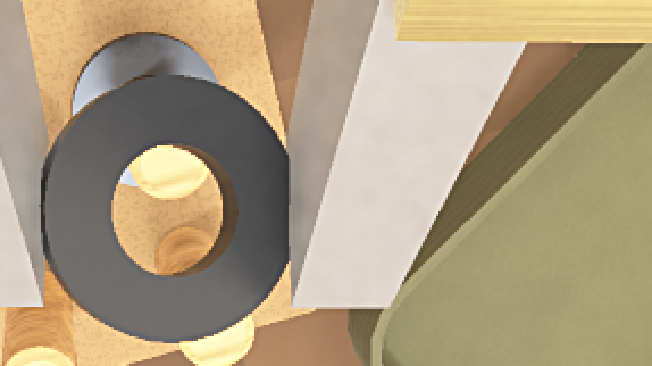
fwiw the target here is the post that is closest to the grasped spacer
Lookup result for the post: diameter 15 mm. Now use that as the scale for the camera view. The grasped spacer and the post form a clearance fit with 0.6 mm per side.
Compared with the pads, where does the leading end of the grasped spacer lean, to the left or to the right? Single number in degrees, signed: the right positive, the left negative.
-16.8

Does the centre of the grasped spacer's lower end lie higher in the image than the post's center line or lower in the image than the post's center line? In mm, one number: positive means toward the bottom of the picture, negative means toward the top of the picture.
-8

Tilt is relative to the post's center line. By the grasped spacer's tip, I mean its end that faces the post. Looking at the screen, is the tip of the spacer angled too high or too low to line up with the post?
Too low

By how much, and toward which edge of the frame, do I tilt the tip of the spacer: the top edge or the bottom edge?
14.2° toward the top edge

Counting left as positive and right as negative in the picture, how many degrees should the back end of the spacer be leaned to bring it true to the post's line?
11.1°

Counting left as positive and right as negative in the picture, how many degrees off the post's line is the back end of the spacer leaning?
-11.1°
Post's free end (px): (171, 161)
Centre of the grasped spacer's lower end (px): (163, 210)
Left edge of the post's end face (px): (140, 162)
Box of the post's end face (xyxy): [140, 131, 201, 191]
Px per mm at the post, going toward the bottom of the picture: 5.5
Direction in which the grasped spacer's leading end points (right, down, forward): [-0.31, -0.13, 0.94]
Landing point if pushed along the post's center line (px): (127, 115)
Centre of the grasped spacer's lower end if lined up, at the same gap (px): (221, 271)
